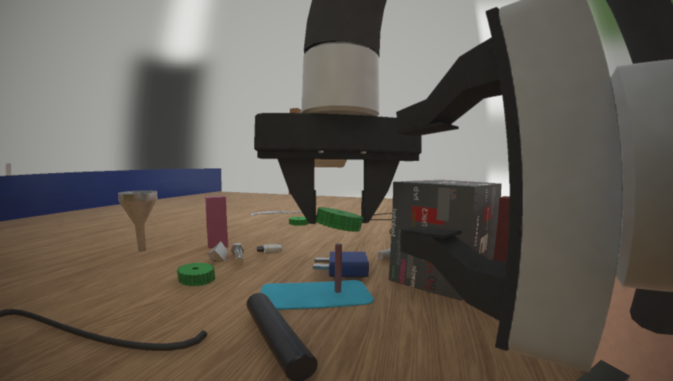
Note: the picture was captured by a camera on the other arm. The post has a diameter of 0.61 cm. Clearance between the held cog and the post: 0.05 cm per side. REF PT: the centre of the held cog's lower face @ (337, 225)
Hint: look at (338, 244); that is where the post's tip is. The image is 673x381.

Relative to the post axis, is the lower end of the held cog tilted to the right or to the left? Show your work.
Lower end at (337, 225)
10 mm back along its center line: (340, 214)
If it were straight, that would be at (337, 214)
The difference has a component of 2.4 px to the right
At about 1.19 px/mm, that's 2.4 / 1.19 = 2.0 mm
Its rear end leans asin(2.0 / 10) = 12° that way, so its lower end points to the left
Answer: Left
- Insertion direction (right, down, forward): [-0.01, 1.00, 0.08]
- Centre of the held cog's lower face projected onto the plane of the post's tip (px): (337, 243)
